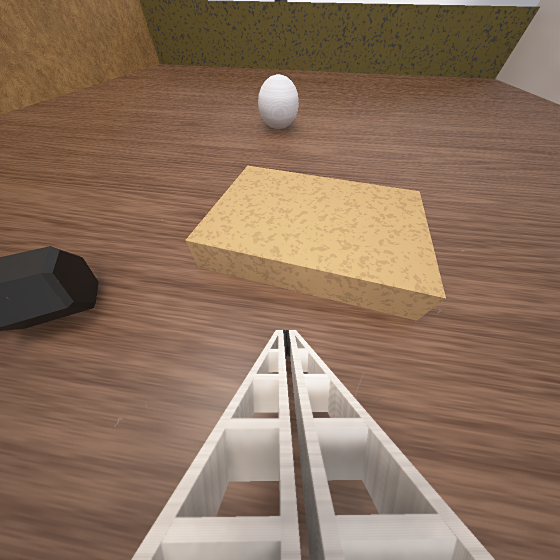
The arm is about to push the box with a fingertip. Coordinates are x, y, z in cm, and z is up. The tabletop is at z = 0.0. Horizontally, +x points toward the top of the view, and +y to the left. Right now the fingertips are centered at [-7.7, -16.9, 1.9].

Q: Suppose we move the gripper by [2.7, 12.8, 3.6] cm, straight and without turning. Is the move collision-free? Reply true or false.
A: true

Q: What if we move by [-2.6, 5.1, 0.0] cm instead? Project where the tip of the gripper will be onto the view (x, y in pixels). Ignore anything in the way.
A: [182, 385]

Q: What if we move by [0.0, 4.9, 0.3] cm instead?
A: [198, 332]
